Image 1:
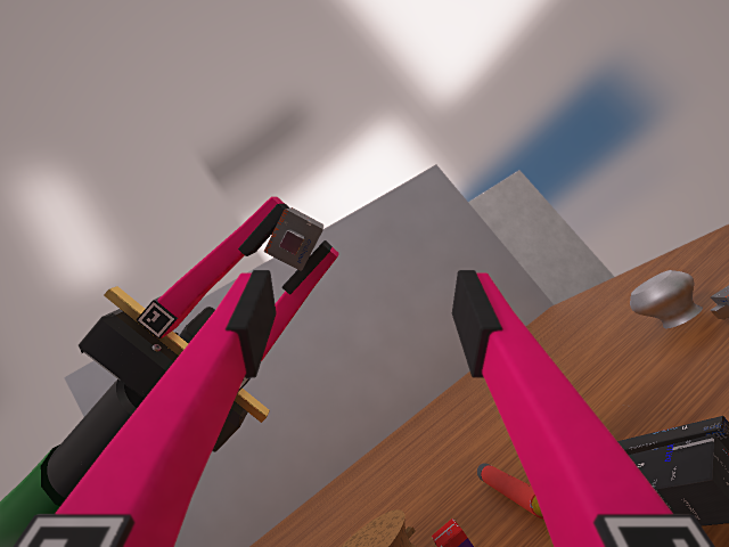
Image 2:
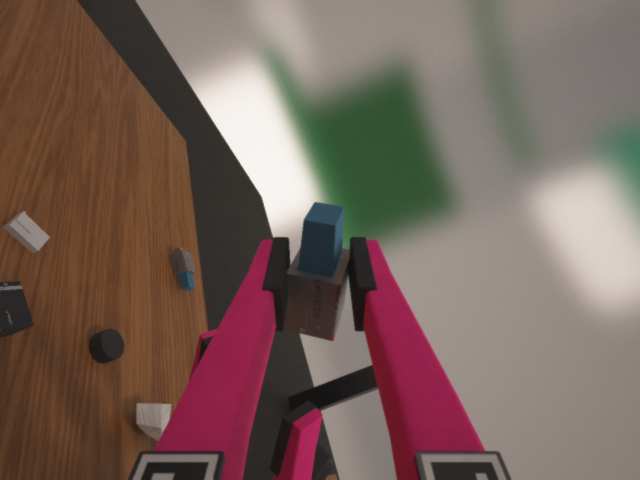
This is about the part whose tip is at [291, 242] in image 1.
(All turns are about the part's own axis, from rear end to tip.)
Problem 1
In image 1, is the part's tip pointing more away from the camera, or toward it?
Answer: Toward
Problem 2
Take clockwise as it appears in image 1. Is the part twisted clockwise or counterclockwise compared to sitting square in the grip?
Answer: Counterclockwise
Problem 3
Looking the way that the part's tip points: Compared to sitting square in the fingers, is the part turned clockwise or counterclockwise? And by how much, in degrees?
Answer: Clockwise, 14.4°
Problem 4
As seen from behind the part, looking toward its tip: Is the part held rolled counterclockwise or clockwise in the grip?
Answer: Clockwise
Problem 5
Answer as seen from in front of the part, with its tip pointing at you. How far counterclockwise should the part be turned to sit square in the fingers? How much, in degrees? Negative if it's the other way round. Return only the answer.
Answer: -14.4
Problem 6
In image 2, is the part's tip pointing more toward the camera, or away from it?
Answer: Away
